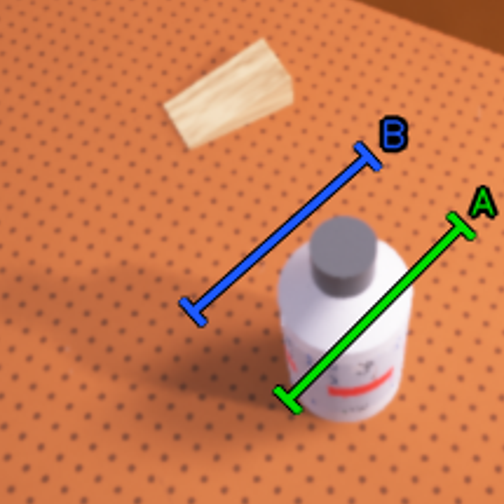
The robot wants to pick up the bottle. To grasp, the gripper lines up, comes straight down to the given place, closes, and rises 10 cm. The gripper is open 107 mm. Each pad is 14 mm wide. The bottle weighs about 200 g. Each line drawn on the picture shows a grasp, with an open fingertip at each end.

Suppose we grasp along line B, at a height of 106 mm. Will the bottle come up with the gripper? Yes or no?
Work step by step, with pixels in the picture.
Open fingertips: (193, 311) and (367, 156)
Way in: clear.
Between the pads: nothing. They close 10 mm to the side of it.
Answer: No
